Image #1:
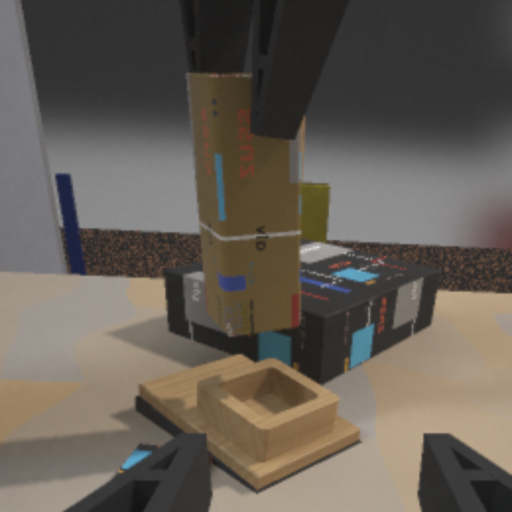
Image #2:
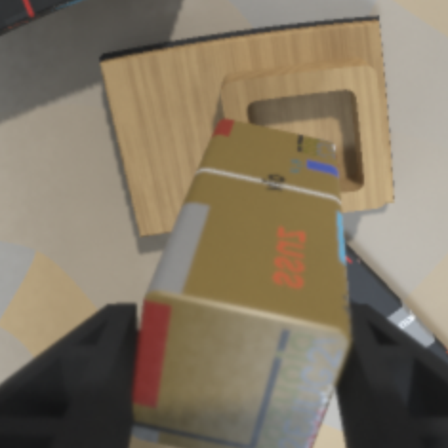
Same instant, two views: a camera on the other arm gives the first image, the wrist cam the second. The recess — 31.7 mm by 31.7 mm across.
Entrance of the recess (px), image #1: [269, 390]
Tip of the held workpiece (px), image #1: [252, 319]
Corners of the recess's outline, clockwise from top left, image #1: [215, 384], [272, 366], [321, 396], [265, 418]
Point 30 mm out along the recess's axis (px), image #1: [274, 323]
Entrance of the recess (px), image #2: [307, 146]
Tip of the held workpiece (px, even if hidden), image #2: [266, 183]
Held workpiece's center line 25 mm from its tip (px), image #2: [258, 225]
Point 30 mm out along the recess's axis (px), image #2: [317, 179]
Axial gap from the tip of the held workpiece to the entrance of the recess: 27 mm
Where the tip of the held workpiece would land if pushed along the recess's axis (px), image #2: [263, 153]
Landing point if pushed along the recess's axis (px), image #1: [248, 377]

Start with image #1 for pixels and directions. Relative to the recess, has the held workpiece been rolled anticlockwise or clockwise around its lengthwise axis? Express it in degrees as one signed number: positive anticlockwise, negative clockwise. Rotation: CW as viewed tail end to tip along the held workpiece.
-20

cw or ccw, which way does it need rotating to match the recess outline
ccw

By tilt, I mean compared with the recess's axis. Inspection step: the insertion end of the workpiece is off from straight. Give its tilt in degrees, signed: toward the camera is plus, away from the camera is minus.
3°

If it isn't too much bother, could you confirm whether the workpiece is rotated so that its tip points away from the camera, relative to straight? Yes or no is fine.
No

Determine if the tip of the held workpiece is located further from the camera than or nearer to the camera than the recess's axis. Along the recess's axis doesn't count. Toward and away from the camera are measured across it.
Further

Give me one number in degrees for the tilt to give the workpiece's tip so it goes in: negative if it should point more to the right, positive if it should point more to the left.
+6°

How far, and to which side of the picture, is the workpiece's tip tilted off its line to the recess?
6° to the right

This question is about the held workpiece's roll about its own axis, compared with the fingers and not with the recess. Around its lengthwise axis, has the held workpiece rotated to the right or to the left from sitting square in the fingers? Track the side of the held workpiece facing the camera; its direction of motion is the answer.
Left

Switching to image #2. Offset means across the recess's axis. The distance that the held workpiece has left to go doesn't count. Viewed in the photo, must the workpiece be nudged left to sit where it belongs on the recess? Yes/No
No

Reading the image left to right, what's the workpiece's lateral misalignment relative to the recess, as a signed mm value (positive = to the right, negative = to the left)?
-13 mm
